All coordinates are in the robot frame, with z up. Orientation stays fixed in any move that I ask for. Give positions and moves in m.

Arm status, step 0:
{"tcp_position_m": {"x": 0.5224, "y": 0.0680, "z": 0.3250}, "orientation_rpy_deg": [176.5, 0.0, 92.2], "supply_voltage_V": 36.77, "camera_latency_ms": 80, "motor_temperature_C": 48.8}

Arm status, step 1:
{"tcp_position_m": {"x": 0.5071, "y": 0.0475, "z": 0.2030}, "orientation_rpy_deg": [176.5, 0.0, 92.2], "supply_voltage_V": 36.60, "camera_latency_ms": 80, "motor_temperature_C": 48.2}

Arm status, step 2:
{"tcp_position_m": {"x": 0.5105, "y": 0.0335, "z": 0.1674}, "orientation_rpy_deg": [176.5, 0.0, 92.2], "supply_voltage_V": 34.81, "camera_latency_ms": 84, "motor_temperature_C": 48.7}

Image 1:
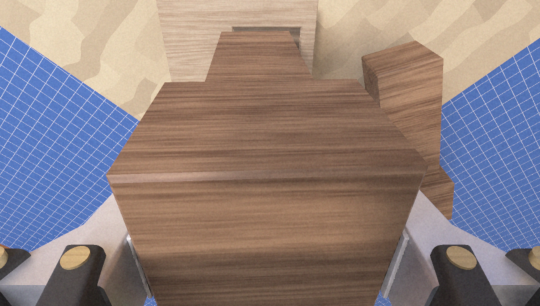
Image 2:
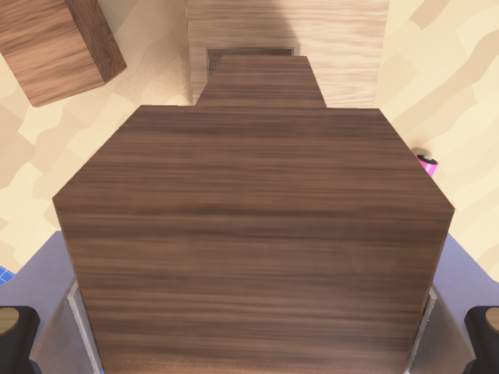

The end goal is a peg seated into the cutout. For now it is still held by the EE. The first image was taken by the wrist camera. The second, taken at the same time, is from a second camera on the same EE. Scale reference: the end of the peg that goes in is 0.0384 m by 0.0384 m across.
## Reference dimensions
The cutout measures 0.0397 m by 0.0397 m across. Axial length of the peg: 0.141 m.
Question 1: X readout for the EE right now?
0.5105
